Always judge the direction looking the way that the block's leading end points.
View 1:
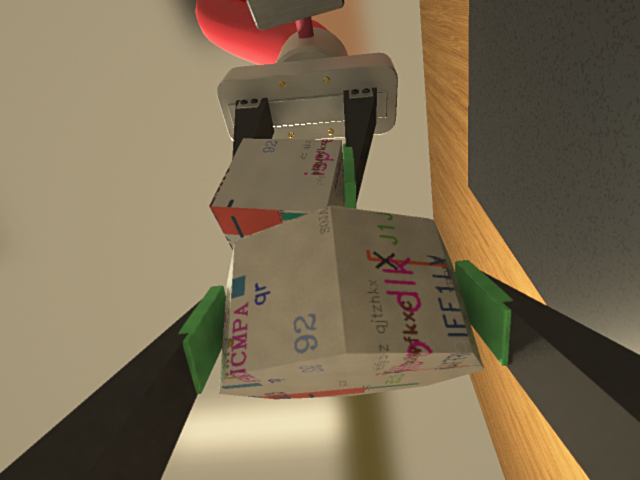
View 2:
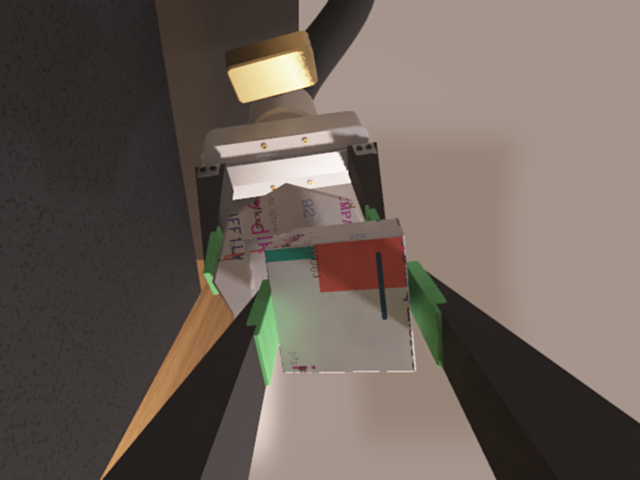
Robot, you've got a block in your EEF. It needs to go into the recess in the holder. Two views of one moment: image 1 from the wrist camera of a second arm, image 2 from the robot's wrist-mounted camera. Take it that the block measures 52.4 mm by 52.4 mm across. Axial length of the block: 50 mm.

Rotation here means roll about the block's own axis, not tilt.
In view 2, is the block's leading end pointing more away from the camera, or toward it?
away
